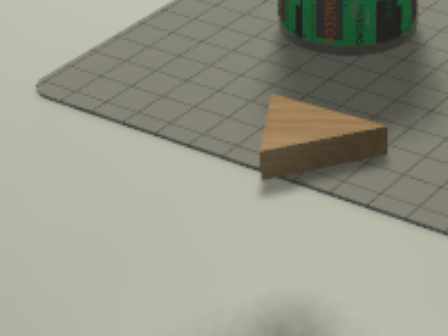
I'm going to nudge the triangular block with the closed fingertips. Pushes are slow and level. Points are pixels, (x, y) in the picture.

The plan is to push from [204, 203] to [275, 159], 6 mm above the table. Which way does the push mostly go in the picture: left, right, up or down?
right

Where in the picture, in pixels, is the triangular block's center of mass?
[306, 137]

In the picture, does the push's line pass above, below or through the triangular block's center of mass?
Through it

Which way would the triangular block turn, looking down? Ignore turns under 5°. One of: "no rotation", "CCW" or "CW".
no rotation
